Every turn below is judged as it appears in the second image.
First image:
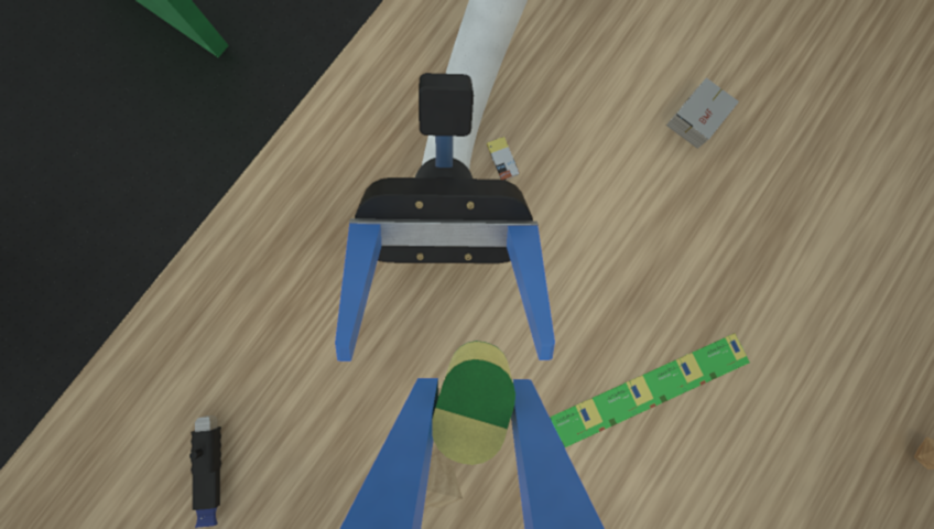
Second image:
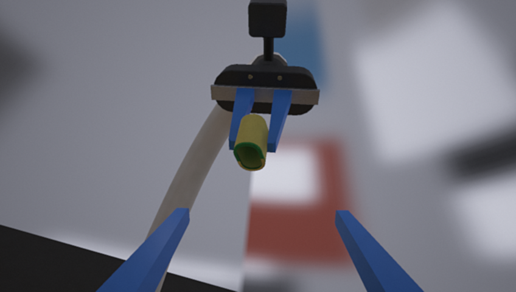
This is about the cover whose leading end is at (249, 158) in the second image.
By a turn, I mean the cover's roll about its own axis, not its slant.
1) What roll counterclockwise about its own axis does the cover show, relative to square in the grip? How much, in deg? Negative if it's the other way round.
15
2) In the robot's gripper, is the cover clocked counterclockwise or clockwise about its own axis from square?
counterclockwise
